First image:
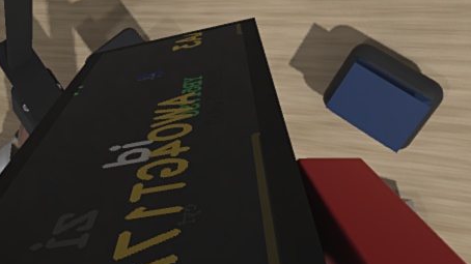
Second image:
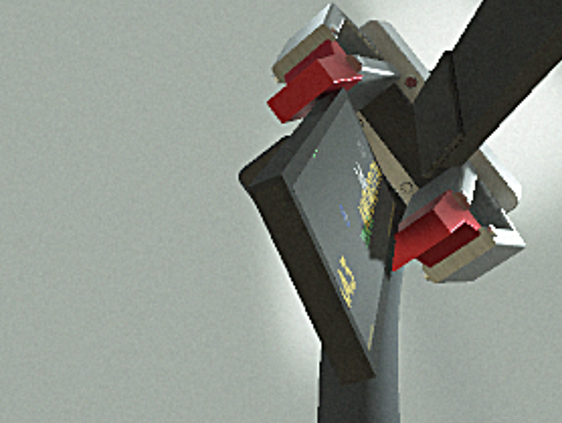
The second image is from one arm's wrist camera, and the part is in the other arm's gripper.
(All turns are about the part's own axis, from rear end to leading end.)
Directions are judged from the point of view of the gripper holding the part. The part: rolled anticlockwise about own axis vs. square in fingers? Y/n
Yes
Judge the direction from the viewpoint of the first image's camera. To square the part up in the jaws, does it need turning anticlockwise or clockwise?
Clockwise
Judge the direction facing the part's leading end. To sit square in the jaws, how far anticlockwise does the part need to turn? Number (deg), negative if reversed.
+15
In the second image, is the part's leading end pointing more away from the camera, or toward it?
Toward
